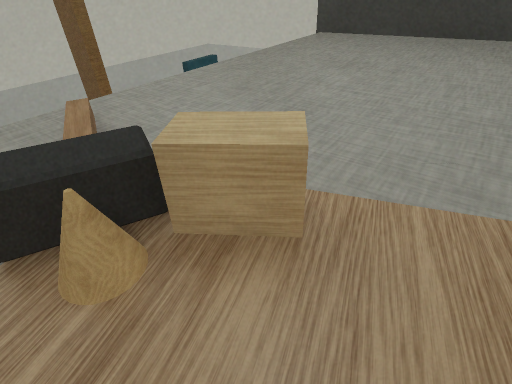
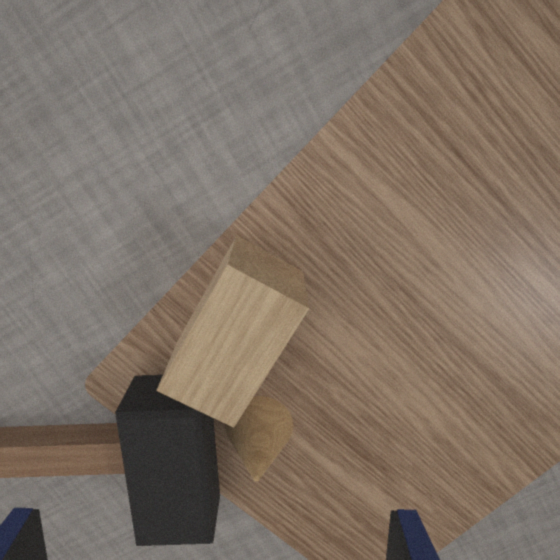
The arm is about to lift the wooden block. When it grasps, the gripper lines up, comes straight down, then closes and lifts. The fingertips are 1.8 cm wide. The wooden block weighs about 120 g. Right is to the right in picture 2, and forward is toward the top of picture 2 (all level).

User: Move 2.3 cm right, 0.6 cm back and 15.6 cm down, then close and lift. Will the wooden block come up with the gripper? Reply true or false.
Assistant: false

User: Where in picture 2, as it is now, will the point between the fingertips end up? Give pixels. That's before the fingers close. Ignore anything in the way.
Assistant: (289, 320)

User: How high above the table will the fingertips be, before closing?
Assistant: 2.4 cm

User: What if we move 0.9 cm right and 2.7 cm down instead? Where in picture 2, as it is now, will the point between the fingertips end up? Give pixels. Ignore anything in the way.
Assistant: (255, 466)
